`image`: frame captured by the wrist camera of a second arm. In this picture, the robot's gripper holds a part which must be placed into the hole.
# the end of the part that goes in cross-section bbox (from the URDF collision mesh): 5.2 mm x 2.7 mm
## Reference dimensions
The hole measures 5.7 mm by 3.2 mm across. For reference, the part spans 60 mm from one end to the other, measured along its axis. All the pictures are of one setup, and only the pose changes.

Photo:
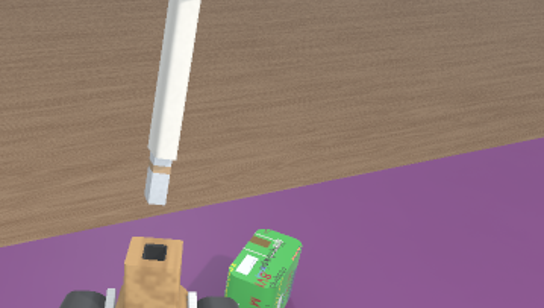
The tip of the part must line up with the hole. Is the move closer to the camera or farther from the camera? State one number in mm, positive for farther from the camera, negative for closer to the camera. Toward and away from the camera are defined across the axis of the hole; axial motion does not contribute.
-1

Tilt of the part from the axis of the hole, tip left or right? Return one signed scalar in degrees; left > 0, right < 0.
5

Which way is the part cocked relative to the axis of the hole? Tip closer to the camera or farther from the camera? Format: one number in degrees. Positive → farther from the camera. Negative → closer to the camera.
-6
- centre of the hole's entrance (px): [154, 251]

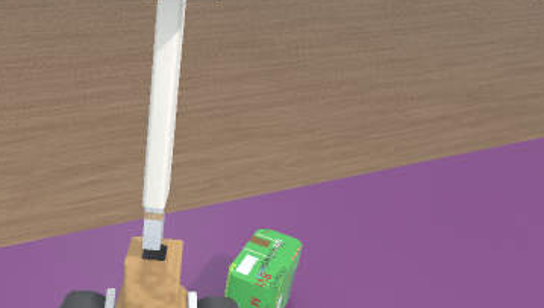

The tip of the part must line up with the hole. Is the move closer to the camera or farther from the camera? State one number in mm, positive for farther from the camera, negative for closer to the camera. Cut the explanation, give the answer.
1

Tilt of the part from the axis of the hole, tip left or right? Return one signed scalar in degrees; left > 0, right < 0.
1

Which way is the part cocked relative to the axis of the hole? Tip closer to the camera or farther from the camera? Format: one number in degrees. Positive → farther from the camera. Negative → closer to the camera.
-2
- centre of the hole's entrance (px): [154, 251]
